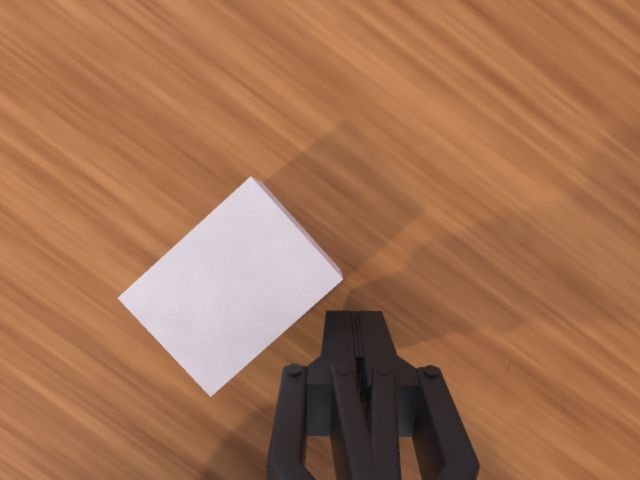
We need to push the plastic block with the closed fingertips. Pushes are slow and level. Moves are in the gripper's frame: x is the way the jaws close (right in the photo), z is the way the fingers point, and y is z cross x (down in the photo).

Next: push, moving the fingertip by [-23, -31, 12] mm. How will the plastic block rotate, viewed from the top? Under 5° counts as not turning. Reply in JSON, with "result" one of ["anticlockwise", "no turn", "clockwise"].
{"result": "anticlockwise"}
